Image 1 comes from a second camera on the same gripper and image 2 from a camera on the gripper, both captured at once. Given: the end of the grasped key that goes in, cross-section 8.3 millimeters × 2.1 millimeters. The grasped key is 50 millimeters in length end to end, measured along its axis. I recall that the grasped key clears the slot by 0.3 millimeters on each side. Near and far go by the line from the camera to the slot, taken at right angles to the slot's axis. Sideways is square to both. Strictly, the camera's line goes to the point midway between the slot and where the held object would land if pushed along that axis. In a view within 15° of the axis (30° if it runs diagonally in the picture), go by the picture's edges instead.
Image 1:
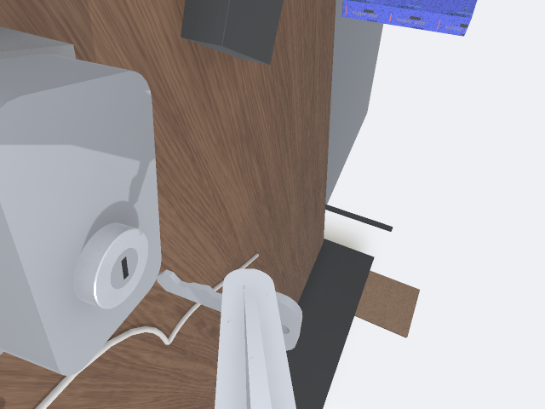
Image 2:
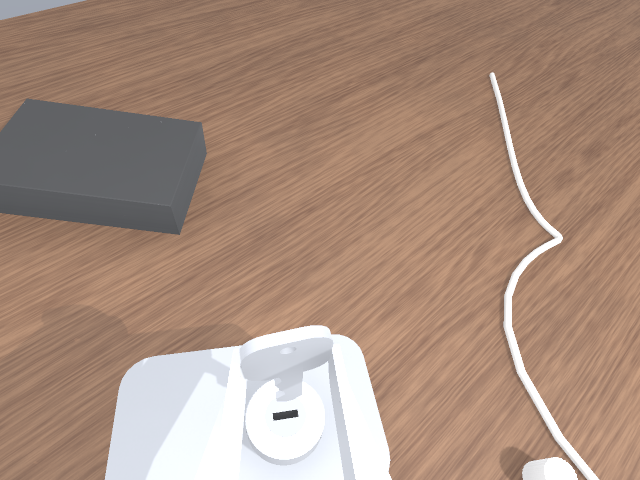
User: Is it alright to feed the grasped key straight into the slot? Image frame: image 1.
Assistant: Not yet. Tilt the grasped key's rear end 2.4° toward the top of the picture and 5.8° away from the viewer, pivoting on its tip. Roll it 4.4° clockwise, as seen from its rear end. Move the grasped key 0.0005 m toward the bottom of the picture and 0.0017 m toward the viewer. Then push it straight in.
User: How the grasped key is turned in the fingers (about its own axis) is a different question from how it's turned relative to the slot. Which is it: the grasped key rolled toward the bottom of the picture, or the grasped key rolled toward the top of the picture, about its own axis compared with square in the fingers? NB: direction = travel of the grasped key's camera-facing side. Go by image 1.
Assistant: Down
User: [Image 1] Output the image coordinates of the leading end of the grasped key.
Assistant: (158, 277)
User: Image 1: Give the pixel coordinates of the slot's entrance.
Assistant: (124, 268)
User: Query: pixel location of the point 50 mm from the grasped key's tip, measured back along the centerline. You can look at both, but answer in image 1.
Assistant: (298, 330)
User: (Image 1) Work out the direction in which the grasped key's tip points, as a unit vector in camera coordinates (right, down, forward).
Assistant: [-0.93, -0.25, 0.28]
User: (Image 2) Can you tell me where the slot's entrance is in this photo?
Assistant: (285, 415)
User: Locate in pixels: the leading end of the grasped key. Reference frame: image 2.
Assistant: (288, 397)
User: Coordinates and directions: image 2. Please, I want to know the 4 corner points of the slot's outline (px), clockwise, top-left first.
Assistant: (272, 413), (297, 409), (298, 416), (273, 420)
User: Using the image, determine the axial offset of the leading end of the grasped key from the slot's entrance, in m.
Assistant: 0.0118 m
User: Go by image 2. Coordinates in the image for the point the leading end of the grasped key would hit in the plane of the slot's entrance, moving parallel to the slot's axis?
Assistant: (287, 410)
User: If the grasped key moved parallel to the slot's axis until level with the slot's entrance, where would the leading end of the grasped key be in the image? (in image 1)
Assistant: (128, 267)
